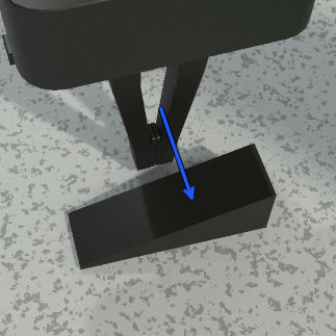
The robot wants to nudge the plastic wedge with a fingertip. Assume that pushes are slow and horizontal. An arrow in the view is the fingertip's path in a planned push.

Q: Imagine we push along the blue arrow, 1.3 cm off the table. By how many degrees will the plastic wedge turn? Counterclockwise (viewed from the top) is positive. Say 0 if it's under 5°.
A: 0
